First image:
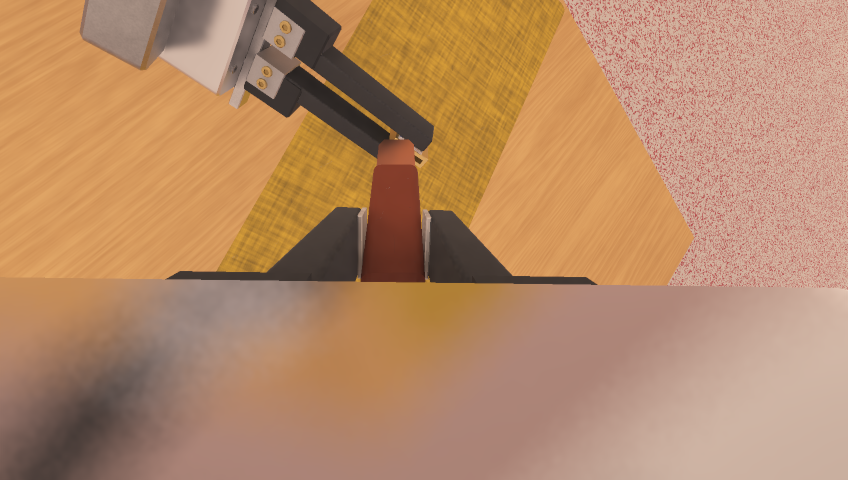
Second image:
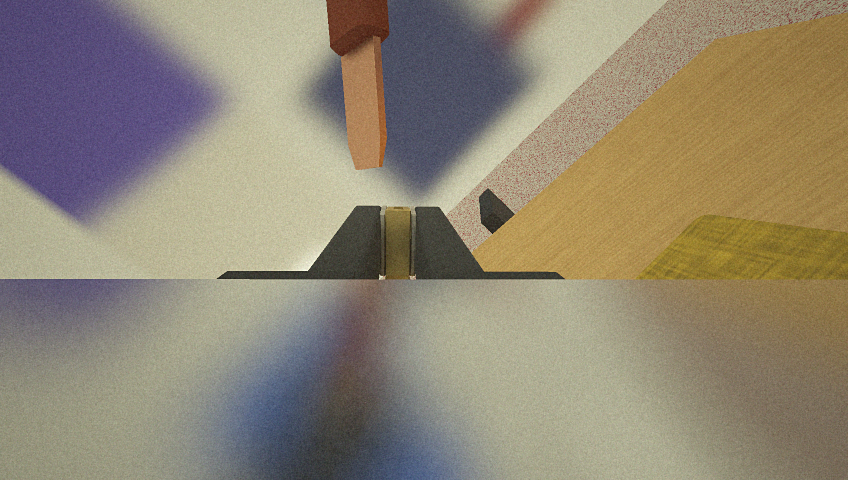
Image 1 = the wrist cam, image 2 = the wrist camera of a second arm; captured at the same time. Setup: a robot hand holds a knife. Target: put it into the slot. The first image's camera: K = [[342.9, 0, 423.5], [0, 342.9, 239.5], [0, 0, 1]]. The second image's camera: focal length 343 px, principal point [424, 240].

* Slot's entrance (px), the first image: [408, 154]
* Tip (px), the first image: [396, 140]
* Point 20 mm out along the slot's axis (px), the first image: [408, 172]
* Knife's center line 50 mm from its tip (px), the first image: [395, 189]
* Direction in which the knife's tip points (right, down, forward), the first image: [-0.05, -0.66, 0.75]
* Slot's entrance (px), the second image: [398, 207]
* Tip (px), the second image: [368, 168]
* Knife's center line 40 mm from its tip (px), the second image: [358, 31]
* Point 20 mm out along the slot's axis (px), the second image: [398, 151]
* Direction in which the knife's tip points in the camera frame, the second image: [0.05, 0.99, 0.15]
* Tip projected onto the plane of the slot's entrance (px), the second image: [368, 209]
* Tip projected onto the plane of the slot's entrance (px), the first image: [397, 129]
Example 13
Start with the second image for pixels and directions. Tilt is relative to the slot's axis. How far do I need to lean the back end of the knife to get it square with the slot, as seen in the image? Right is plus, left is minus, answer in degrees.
4.2°
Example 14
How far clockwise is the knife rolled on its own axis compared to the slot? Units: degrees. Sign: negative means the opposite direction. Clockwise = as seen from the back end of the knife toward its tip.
-36.3
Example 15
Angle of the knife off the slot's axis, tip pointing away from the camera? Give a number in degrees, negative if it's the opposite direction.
0.5
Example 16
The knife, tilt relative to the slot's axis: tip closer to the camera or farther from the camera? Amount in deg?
Farther, 0.5°
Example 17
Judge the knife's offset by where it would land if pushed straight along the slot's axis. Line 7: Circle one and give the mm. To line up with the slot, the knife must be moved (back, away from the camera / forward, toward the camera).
Back, away from the camera, 14.5 mm
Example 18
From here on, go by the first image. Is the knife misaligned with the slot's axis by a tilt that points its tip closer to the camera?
No
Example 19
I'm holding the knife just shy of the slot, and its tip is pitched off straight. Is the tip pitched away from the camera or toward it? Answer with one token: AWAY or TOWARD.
AWAY
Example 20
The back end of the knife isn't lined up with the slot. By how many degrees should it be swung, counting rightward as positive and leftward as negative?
-1.6°
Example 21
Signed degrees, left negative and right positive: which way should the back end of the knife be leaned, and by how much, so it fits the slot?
-1.6°
